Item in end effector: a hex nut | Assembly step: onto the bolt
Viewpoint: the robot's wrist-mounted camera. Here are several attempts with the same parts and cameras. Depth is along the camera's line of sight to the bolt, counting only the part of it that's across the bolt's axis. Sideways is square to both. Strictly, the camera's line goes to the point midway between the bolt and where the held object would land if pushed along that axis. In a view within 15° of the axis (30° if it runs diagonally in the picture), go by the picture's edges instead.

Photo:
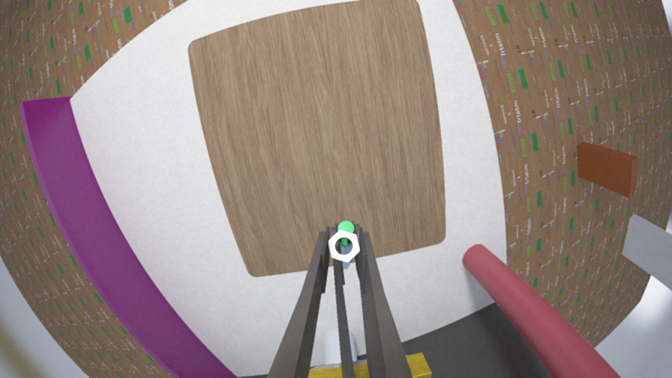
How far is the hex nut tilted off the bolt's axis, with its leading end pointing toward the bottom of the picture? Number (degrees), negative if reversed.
-7

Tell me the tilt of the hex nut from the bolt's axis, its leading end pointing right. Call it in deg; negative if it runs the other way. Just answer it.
+1

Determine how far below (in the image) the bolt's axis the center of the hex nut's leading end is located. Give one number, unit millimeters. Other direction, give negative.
+10

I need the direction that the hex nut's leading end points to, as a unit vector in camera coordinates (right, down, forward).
[0.04, 0.30, 0.95]

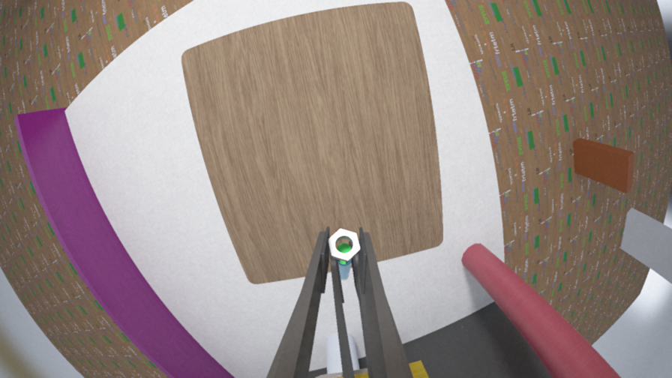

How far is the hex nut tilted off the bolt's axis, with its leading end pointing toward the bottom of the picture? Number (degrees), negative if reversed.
0

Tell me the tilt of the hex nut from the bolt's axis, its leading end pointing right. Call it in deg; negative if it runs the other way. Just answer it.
0

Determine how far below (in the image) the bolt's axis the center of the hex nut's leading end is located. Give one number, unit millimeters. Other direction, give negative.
0

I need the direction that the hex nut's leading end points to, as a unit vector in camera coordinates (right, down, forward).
[0.03, 0.41, 0.91]

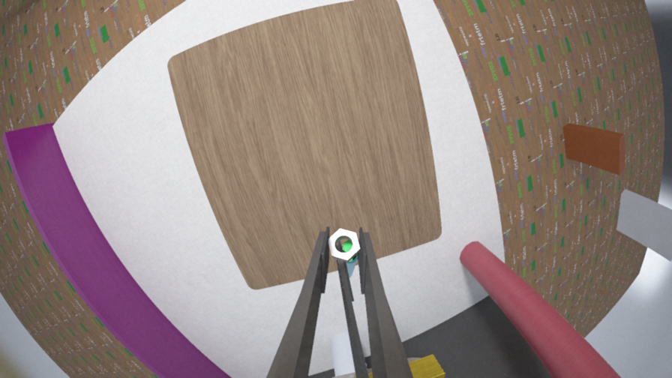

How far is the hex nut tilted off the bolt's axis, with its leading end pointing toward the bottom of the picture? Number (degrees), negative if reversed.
+1

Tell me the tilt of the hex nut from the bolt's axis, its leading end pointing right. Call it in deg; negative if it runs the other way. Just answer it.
+3

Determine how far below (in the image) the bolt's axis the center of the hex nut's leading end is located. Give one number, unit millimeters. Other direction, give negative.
+1

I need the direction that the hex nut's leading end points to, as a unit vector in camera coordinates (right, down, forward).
[0.08, 0.43, 0.90]

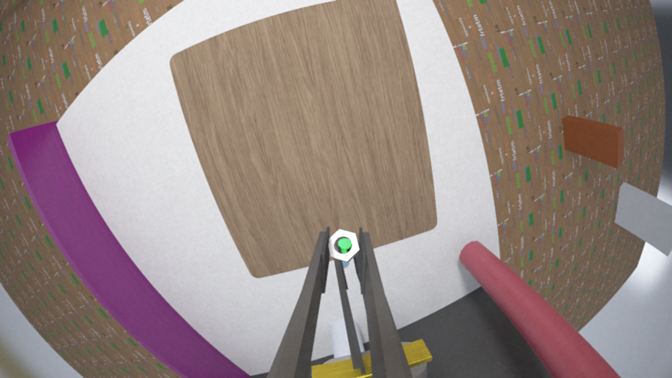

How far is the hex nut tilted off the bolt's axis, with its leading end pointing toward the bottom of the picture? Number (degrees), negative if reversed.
0

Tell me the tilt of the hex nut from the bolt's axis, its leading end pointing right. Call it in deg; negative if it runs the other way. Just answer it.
+7

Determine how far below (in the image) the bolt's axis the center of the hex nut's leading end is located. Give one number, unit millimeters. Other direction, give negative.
+6

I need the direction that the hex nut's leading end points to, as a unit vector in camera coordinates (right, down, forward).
[0.16, 0.36, 0.92]

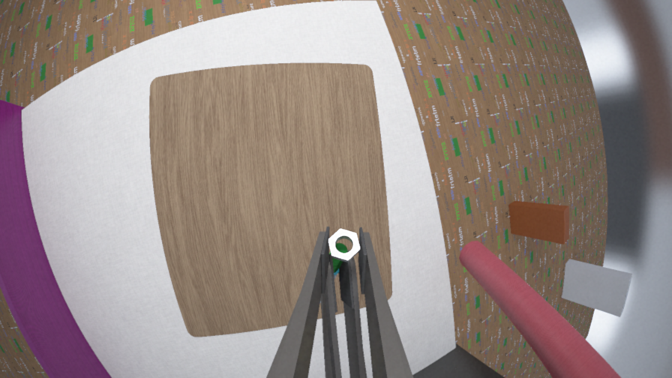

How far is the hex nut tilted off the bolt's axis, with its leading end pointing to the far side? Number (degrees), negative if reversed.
+21

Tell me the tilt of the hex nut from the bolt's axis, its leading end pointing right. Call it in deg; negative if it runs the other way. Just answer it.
+5

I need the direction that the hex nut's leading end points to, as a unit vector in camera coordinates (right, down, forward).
[0.03, 0.41, 0.91]

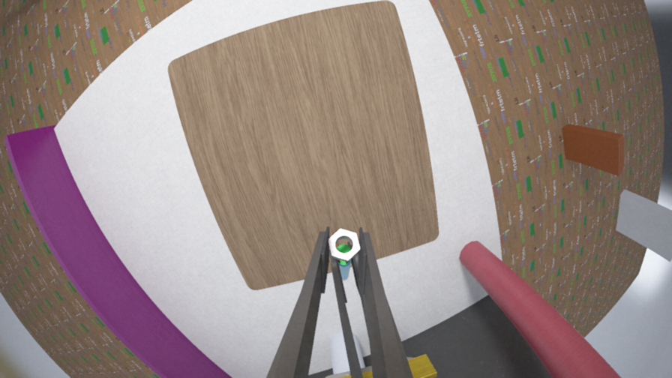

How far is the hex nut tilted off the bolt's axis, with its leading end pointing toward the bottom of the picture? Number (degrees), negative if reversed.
0

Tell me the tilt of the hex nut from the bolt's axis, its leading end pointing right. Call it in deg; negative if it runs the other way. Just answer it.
0

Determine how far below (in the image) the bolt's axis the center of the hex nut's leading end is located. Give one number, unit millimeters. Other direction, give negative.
0

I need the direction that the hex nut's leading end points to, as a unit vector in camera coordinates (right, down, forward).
[0.03, 0.41, 0.91]

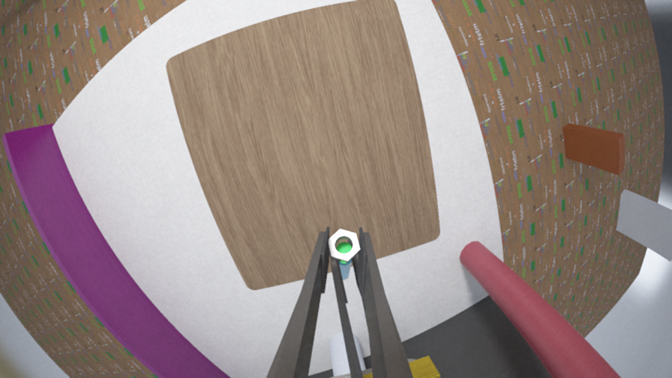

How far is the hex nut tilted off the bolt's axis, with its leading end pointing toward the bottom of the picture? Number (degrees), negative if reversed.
-2

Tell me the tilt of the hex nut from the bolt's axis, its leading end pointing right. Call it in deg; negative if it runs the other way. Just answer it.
+2

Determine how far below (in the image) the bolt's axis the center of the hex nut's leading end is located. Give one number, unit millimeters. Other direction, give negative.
0

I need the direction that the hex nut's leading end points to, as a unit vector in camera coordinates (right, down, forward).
[0.06, 0.39, 0.92]

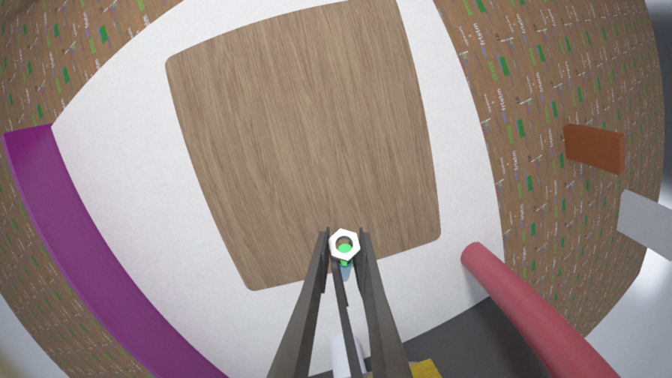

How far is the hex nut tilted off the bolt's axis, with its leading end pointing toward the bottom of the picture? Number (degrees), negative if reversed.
0

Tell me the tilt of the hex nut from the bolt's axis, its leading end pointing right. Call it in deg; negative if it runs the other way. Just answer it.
0

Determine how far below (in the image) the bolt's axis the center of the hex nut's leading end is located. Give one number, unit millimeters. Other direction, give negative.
-2

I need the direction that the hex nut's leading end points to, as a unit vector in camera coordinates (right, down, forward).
[0.03, 0.41, 0.91]
